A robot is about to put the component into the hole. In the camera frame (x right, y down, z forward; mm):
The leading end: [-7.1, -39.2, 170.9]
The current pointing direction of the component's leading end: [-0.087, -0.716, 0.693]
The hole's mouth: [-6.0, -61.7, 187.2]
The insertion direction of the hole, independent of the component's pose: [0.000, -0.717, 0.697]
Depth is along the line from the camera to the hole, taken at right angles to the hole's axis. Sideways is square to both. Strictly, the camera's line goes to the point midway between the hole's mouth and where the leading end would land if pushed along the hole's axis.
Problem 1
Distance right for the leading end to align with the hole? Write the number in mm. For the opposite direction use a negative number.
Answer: 0.8
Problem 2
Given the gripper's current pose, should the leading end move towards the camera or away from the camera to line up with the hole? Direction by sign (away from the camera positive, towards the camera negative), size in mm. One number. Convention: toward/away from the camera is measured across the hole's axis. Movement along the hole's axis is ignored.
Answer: -4.1
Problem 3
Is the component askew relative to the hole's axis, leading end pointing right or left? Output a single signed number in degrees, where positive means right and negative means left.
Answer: -5
